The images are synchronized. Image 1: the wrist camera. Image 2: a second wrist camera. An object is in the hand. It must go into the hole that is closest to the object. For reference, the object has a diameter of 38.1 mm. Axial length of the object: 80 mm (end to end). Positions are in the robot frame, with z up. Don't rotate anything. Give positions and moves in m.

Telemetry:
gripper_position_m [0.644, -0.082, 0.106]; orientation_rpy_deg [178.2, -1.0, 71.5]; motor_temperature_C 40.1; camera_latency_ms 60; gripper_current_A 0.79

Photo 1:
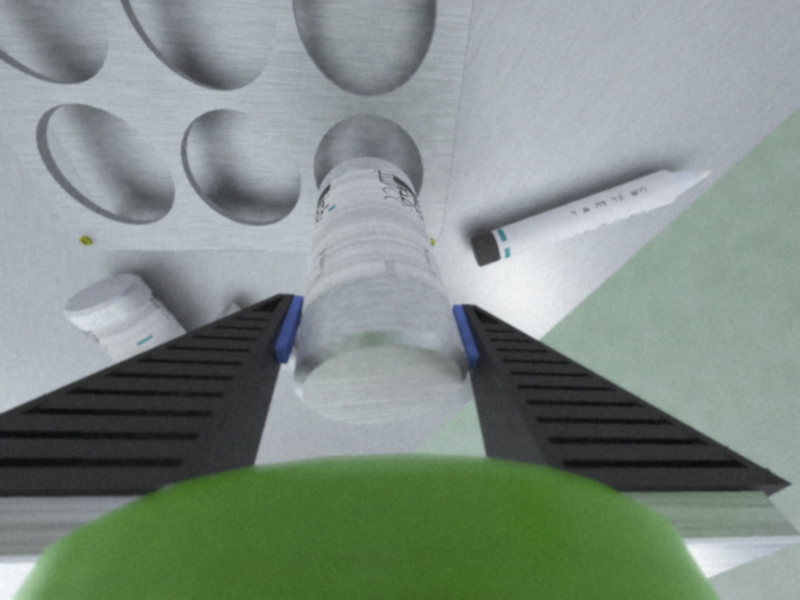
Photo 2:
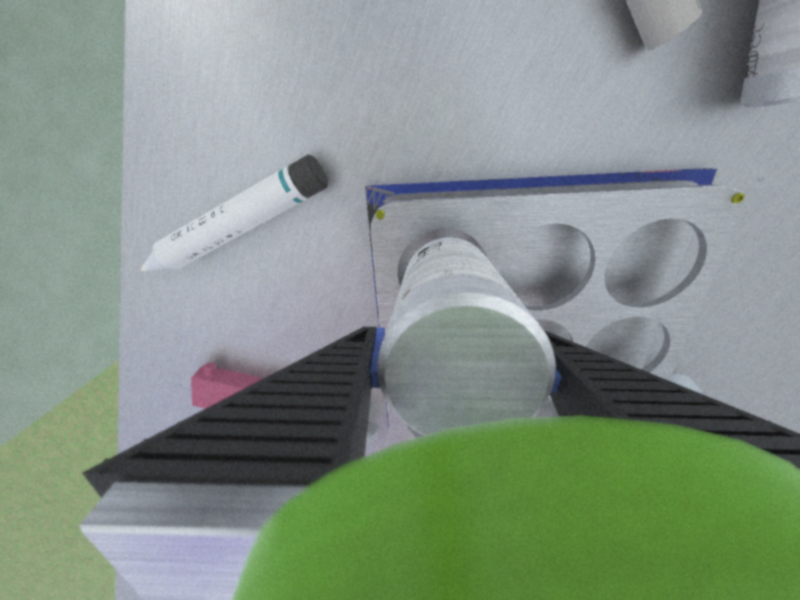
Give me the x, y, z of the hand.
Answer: [0.644, -0.082, 0.106]
